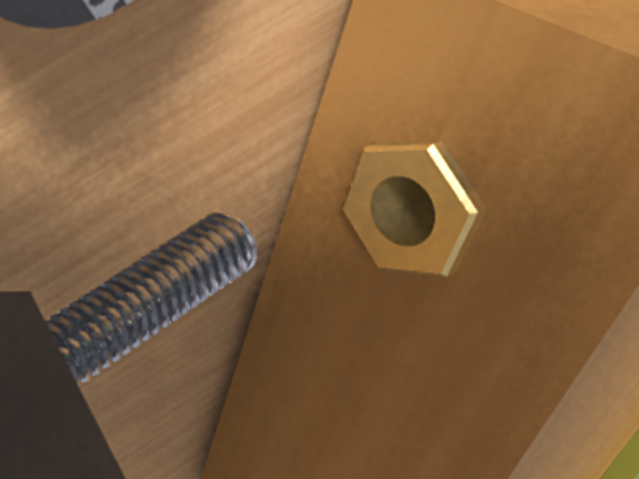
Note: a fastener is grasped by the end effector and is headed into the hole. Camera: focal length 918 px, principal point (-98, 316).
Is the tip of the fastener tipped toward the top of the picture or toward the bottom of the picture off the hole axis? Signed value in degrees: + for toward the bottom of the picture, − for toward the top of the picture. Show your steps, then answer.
Tip at (231, 240)
10 mm back along its center line: (145, 297)
If it were straight, that would be at (137, 276)
The difference has a component of 22.9 px toward the bottom of the picture
At about 12.25 px/mm, that's 22.9 / 12.25 = 1.9 mm
Its back end leans asin(1.9 / 10) = 11° that way, so its tip points toward the top of the picture
Final answer: -11
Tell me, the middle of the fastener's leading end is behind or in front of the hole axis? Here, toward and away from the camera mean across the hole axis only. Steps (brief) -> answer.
Tip at (231, 240), hole at (401, 211)
Gap along the axis ≈ 20.8 mm
Pushed straight in, it lands at (403, 176)
Its miss has a component of 15.3 px toward the viewer
Scale that way ≈ 9.16 px/mm
Offset = 15.3 / 9.16 = 1.7 mm
Final answer: In front
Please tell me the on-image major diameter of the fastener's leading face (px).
68 px
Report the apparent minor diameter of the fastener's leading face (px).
43 px
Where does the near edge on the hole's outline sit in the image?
(432, 200)
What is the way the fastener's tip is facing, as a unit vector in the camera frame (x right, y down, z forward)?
[0.81, -0.49, 0.32]
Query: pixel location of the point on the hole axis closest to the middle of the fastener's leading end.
(232, 278)
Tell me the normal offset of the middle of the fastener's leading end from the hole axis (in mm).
3.5 mm
